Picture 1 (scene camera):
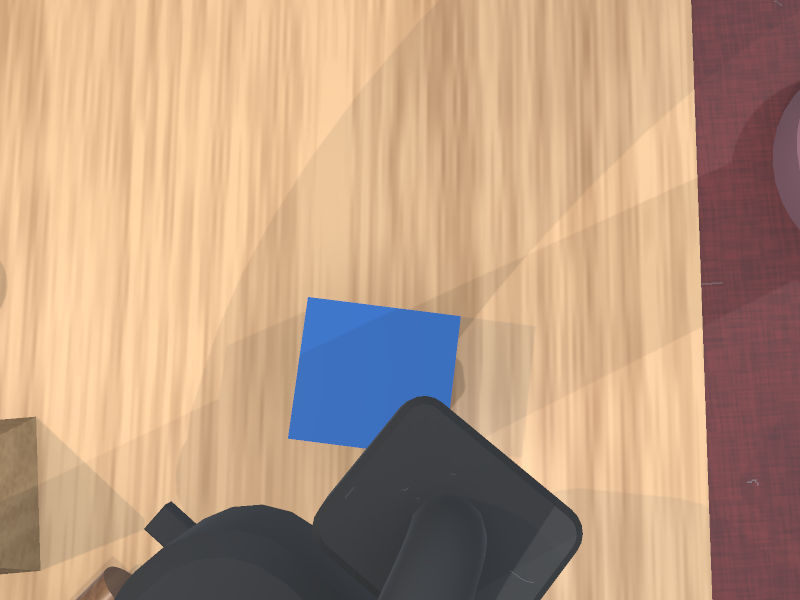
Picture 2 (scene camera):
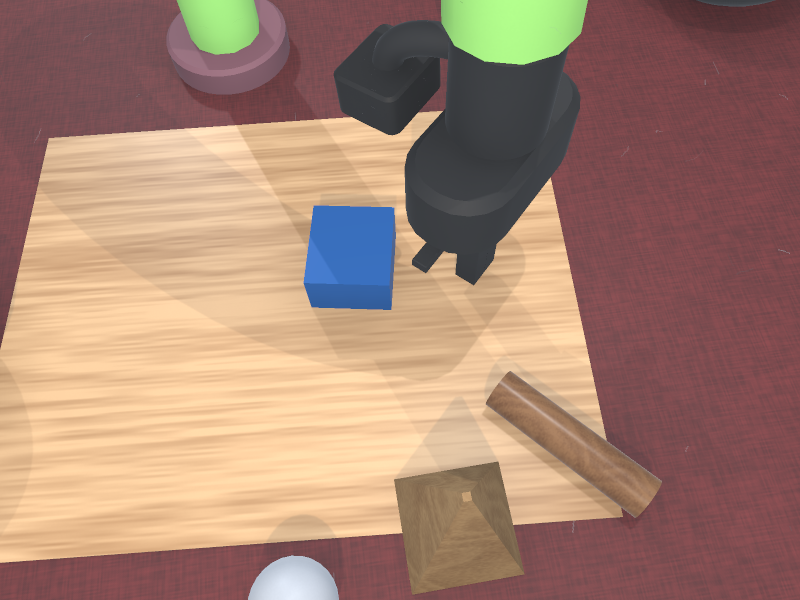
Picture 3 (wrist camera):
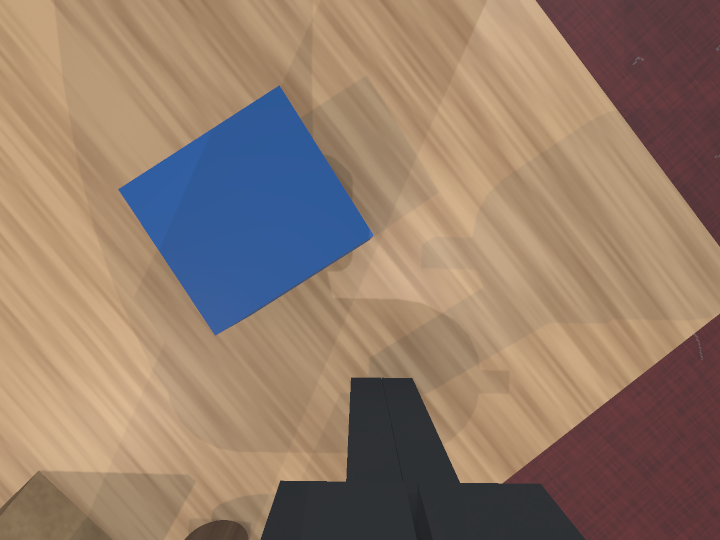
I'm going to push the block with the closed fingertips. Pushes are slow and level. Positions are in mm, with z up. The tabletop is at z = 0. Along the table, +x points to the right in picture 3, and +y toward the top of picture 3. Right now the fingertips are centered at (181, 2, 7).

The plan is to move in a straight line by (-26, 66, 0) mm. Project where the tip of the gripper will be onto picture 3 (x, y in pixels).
(308, 214)

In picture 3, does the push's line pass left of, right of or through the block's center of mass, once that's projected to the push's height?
Right of it

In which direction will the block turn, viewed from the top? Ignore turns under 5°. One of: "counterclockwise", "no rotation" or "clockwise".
counterclockwise

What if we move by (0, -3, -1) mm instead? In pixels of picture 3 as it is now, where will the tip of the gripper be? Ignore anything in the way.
(380, 400)
